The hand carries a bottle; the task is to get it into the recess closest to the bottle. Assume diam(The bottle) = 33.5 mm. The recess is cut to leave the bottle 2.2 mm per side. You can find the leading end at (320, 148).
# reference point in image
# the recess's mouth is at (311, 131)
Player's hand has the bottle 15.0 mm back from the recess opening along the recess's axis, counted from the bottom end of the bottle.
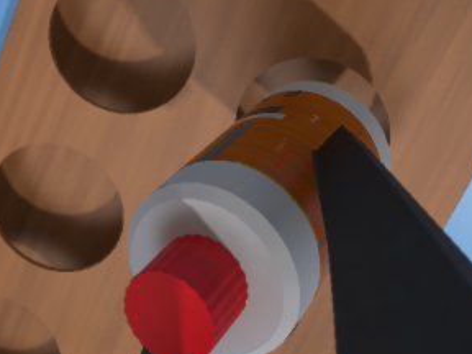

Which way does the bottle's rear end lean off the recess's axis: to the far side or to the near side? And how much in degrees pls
4 degrees to the far side
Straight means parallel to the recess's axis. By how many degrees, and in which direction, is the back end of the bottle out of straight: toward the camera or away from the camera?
4°, away from the camera
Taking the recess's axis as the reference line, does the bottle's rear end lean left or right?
left
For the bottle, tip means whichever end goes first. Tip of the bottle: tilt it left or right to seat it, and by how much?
Left by 15°
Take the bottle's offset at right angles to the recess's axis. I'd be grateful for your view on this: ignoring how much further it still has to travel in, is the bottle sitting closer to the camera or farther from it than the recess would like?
closer
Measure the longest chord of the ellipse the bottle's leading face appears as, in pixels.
133
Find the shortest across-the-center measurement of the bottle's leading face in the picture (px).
110
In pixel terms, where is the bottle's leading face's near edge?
(333, 90)
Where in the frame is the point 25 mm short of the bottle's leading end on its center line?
(276, 198)
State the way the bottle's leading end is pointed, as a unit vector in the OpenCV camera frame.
[0.44, -0.25, 0.86]
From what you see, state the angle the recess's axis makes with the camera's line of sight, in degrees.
24
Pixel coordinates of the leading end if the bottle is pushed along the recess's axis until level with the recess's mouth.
(326, 122)
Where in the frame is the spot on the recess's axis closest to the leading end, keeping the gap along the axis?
(304, 158)
